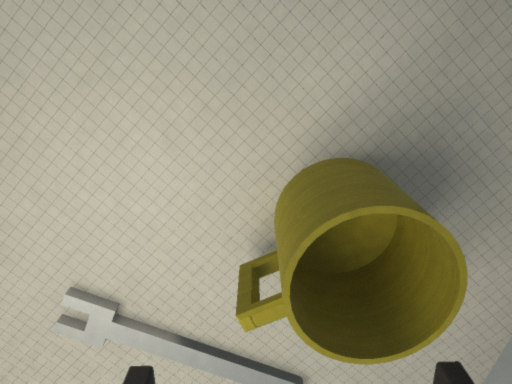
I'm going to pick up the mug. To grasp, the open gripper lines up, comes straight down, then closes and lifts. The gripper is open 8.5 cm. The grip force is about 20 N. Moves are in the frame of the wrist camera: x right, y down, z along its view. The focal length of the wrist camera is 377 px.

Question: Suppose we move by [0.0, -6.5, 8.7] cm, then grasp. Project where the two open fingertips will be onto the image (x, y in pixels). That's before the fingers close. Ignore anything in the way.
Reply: [198, 179] and [357, 176]

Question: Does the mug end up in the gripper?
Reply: No.

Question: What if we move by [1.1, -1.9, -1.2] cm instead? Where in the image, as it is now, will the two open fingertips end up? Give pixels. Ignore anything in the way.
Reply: [182, 333] and [493, 329]

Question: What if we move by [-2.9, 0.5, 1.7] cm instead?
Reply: [85, 369] and [327, 365]
